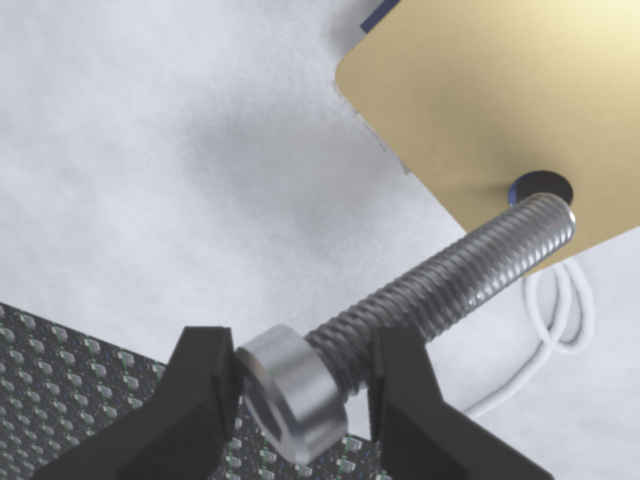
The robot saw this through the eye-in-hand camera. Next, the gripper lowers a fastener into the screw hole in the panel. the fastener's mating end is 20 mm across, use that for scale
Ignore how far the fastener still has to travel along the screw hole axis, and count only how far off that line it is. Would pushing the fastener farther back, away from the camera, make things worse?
Yes
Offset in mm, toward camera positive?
-3.7 mm
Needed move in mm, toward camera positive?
3.7 mm
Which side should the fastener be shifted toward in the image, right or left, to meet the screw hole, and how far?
Left, 2.7 mm
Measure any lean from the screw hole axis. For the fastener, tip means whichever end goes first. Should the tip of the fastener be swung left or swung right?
It should be swung left.
